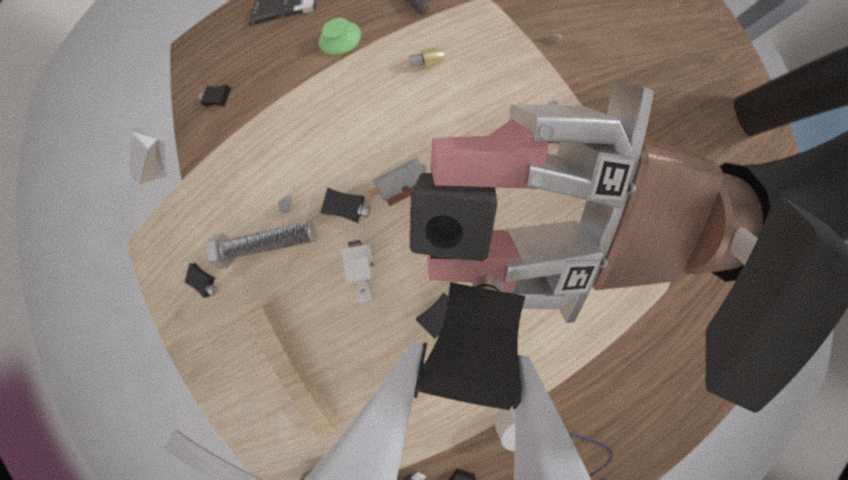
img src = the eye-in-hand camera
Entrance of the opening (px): [443, 232]
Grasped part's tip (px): [487, 286]
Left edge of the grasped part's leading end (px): [472, 284]
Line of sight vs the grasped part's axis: 40.1°
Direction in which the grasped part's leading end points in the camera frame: [0.26, -0.49, 0.83]
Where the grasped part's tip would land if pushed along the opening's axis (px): [487, 284]
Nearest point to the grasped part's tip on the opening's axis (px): [443, 233]
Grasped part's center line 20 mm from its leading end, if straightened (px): [488, 329]
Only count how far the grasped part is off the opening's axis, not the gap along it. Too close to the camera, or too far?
Too far.
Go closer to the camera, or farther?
Closer.
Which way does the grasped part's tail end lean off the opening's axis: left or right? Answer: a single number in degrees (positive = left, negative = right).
6.8
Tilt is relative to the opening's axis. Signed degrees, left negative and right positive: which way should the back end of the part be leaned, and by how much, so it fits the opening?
+6.8°
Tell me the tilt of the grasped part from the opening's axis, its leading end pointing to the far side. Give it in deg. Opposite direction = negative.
0.7
